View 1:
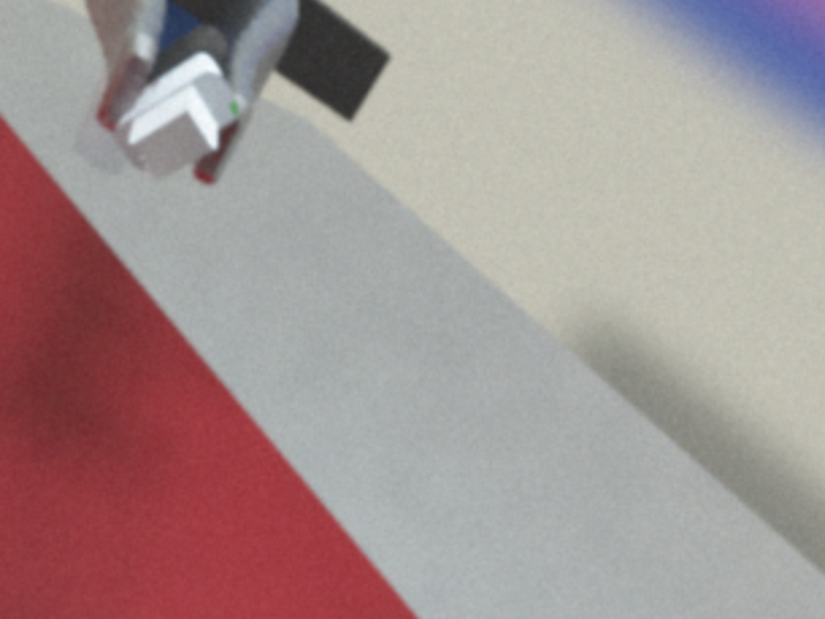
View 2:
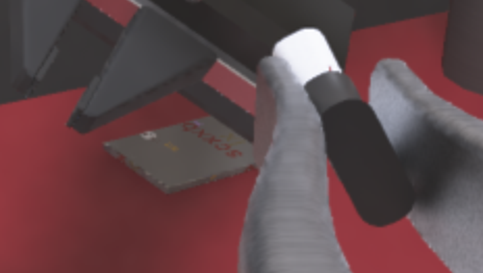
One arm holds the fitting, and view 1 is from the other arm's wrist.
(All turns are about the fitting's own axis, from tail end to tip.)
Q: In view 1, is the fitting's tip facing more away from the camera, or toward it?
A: toward
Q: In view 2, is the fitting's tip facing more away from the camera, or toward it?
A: away
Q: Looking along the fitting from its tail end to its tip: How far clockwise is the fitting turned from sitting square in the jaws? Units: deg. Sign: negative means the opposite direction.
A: -29
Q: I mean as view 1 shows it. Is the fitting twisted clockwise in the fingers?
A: yes
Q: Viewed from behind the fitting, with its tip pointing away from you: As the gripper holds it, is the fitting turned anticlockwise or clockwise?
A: anticlockwise
